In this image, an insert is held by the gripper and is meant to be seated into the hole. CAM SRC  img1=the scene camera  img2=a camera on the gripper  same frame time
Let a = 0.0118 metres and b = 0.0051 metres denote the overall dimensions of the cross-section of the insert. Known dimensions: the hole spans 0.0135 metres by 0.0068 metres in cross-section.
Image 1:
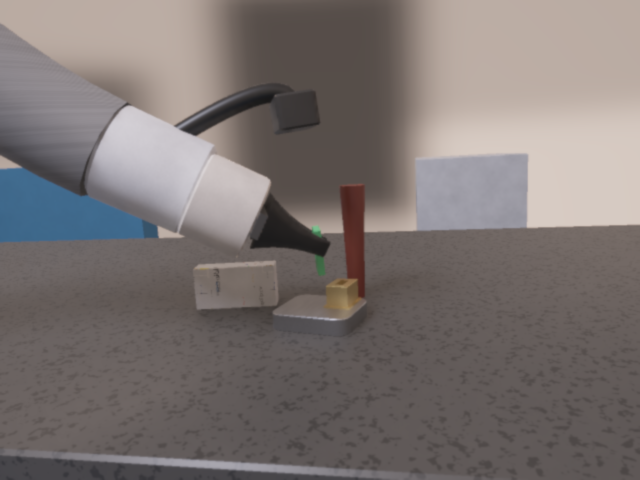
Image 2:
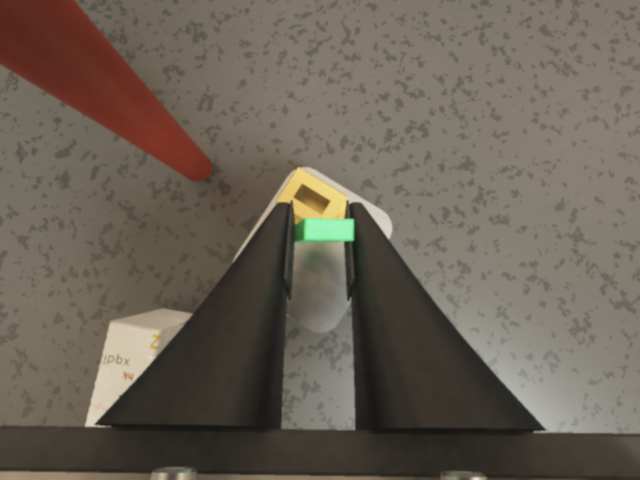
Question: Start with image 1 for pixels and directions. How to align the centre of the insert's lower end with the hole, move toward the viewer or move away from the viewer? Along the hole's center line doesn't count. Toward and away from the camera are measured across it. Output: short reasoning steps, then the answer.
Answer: Image 1: bottom at [320, 272], hole at [341, 282]
Image 2: bottom at [306, 235], hole at [311, 199]
Let g be the gap along the axis, d the offset away from image 1's camera, and s the offset to the right in image 1
s ≈ -15.6 mm
In image 1 it looks 8.2 mm out along the axis: 0.97 g + 0.25 d + 0.01 s = 8.2
In image 2 it looks -3.1 mm across the axis (right is positive): -0.97 d + 0.26 s = -3.1
Solving: g = 8.9 mm, d = -1.0 mm
=> Away
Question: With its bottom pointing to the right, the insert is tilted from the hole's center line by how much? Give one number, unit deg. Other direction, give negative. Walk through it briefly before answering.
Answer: Bottom at [320, 272]
30 mm back along its center line: [316, 236]
If it were straight, that would be at [318, 233]
The difference has a component of 1.7 px to the left
At about 1.34 px/mm, that's 1.7 / 1.34 = 1.3 mm
Its back end leans asin(1.3 / 30) = 2° that way, so its bottom points to the right
=> 2
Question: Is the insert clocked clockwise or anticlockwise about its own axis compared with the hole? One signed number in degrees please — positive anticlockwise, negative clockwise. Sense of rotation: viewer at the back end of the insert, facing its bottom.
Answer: 32
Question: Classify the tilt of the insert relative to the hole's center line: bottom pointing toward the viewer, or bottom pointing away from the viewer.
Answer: Away
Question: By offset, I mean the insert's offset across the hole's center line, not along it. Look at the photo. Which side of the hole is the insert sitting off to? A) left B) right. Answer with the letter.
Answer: A
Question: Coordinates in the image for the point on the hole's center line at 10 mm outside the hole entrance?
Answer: [341, 269]
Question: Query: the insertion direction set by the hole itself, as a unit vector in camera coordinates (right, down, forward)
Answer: [0.06, 0.98, 0.17]
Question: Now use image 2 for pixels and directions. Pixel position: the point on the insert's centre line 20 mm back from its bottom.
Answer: [317, 232]
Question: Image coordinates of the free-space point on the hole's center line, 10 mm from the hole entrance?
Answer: [311, 192]
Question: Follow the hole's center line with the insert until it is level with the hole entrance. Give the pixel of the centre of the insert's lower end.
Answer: [307, 238]
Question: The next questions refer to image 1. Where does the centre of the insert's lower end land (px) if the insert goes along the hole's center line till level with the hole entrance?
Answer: [321, 283]
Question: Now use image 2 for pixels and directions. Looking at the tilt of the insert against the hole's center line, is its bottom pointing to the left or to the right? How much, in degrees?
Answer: Left, 11 deg
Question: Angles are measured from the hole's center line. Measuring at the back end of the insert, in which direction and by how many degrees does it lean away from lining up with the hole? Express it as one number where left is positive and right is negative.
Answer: -11°
